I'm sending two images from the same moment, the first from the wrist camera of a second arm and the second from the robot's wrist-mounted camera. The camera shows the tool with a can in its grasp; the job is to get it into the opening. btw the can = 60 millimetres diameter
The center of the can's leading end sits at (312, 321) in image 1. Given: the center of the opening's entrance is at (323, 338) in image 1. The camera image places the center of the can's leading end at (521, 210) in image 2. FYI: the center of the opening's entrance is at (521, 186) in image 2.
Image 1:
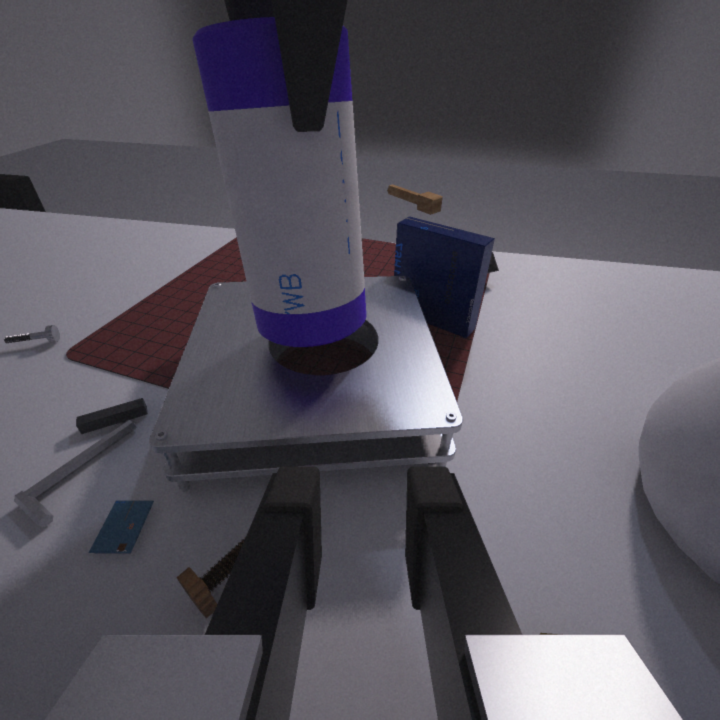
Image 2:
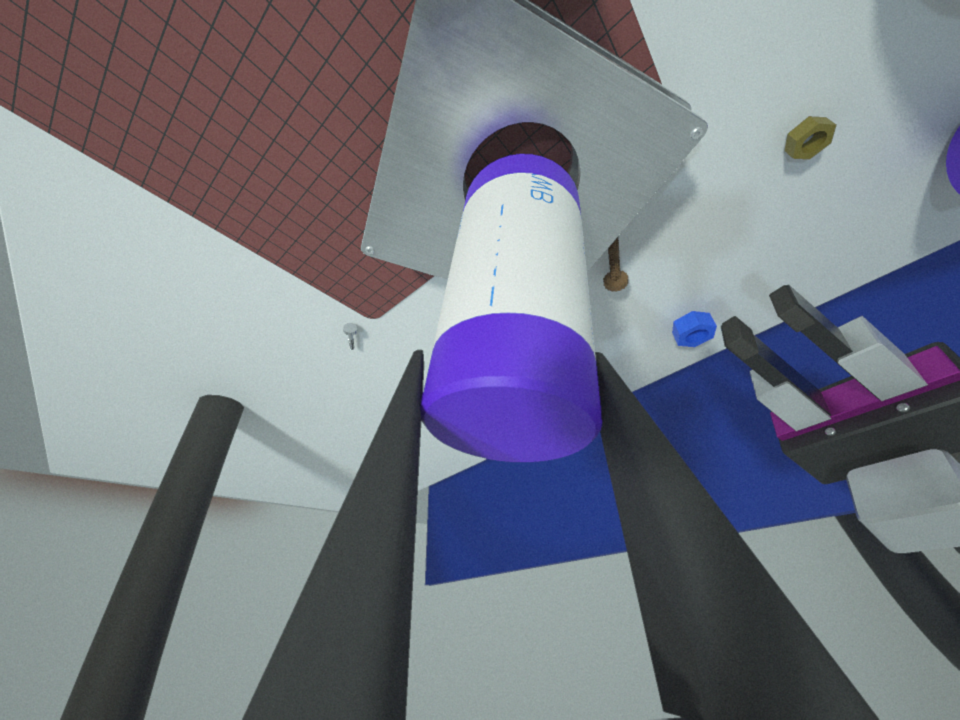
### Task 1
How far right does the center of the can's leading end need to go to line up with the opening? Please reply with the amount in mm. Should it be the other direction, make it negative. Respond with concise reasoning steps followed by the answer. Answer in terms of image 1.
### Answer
Leading end at (312, 321), opening at (323, 338)
Gap along the axis ≈ 13.7 mm
Pushed straight in, it lands at (314, 340)
Its miss has a component of 9.7 px left
Scale that way ≈ 1.75 px/mm
Offset = 9.7 / 1.75 = 5.5 mm
So: 5.5
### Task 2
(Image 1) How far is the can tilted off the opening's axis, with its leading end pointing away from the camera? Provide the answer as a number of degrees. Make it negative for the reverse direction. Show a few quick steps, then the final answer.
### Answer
If it were straight, the can would be seen about 56° from end-on
It's seen about 64° from end-on
Its back end leans 64 - 56 = 8° farther from the camera, so its leading end points closer to the camera
So: -8
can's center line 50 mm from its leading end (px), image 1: (299, 230)
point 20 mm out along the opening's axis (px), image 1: (322, 309)
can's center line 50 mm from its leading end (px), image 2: (517, 273)
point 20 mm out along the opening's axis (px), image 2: (525, 207)
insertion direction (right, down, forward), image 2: [-0.04, -0.81, 0.58]
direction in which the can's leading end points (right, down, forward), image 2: [0.10, -0.81, 0.58]
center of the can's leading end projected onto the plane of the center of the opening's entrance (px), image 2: (518, 196)
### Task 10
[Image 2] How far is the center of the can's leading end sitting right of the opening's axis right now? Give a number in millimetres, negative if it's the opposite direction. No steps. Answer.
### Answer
-2.3
